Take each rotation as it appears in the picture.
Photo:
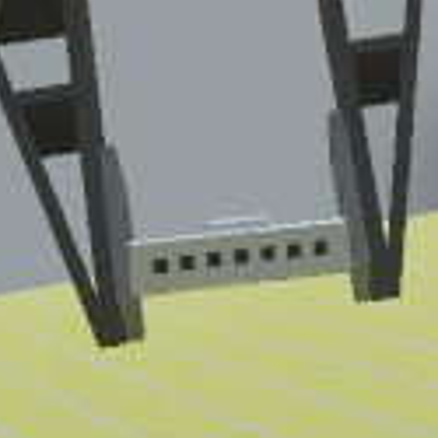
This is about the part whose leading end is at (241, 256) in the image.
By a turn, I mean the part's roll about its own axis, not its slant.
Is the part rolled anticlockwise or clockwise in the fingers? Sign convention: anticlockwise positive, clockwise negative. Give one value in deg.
-3

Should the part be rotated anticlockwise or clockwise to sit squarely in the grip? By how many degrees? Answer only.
3 degrees anticlockwise

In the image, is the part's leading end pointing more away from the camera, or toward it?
toward
